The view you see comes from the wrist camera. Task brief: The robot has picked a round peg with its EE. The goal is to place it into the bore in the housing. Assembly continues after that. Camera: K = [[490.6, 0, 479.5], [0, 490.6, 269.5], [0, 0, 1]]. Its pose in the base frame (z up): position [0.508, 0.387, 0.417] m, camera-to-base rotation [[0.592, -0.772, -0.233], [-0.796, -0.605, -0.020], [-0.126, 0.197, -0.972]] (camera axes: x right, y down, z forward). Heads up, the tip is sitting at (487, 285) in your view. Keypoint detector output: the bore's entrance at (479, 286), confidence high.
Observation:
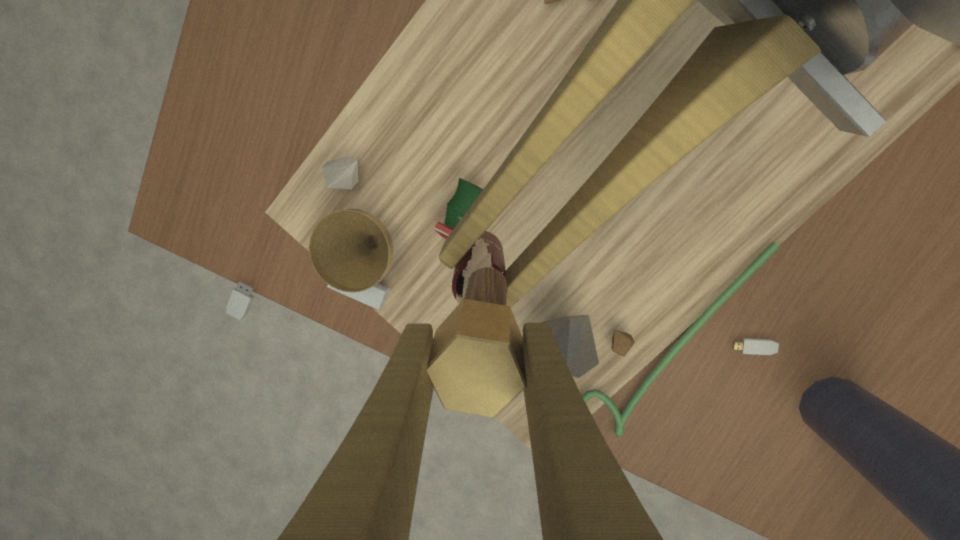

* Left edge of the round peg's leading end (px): (467, 285)
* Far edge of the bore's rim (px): (479, 308)
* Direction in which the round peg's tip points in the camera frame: [0.06, -0.38, 0.92]
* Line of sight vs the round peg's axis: 24°
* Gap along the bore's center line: 1.0 mm
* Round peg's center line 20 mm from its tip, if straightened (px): (487, 310)
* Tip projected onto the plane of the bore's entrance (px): (487, 284)

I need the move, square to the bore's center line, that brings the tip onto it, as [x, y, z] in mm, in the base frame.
[-2.0, 1.5, 0.2]

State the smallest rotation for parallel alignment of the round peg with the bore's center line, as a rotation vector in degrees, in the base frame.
[0, 5, 1]

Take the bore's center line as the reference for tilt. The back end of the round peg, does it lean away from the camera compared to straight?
Yes

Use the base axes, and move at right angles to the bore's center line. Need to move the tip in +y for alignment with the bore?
Yes

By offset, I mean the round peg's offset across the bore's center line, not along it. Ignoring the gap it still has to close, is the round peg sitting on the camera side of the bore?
Yes

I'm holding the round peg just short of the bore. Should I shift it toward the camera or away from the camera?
I should shift it away from the camera.
